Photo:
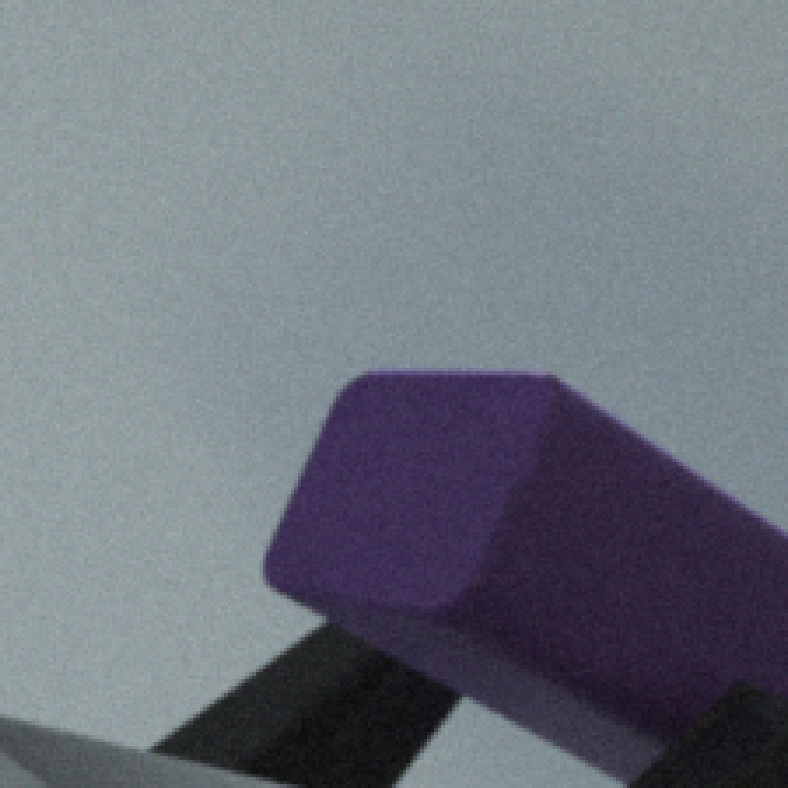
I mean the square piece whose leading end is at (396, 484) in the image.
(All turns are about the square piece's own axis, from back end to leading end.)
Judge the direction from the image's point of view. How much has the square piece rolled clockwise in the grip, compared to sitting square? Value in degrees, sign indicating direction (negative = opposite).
-27
